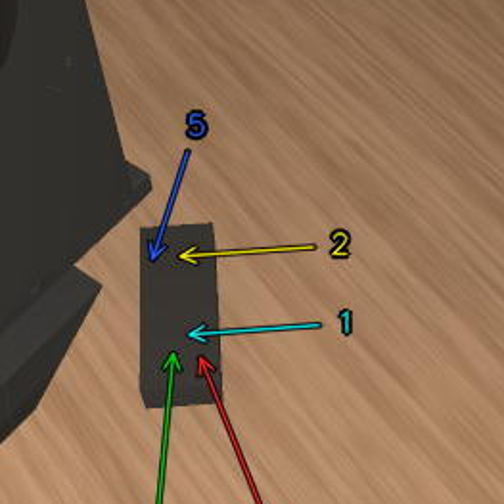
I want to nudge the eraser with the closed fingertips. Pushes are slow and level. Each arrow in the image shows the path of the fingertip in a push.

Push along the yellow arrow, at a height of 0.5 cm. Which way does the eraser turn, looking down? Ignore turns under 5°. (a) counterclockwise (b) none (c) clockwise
a
